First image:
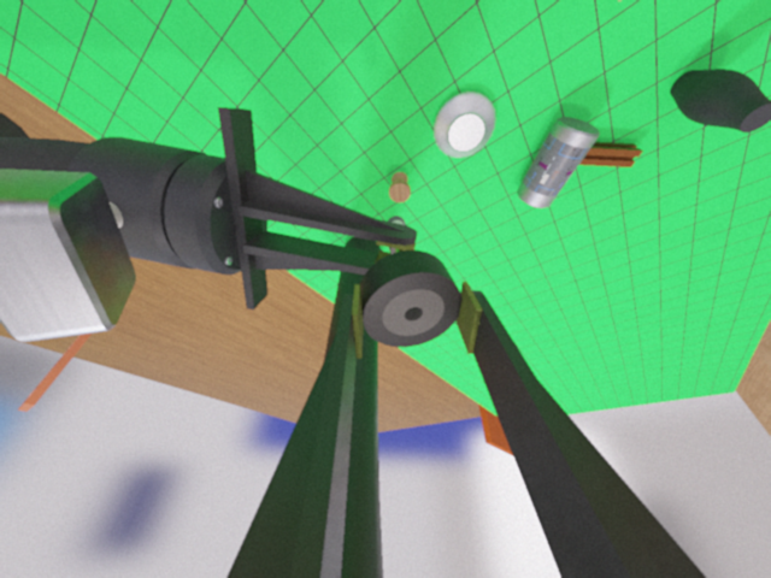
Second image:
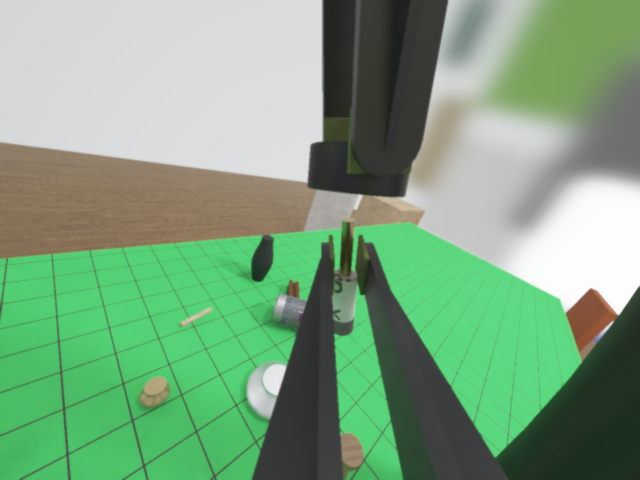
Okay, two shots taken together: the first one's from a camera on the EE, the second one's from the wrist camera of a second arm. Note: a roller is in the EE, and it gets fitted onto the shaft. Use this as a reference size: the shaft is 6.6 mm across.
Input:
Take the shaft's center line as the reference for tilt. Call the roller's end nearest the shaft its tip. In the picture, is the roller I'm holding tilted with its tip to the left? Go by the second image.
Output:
Yes
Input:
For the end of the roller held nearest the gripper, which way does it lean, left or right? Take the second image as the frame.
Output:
right
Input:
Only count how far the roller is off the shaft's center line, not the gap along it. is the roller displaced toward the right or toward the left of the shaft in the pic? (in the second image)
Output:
toward the right
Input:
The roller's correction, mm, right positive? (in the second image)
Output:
-2.1 mm
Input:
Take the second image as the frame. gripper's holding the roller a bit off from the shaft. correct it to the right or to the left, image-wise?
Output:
to the left
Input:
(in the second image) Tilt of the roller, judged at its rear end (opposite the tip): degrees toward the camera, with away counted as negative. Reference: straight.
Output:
-9°
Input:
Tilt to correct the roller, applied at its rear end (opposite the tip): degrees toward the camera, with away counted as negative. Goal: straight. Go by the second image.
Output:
9°
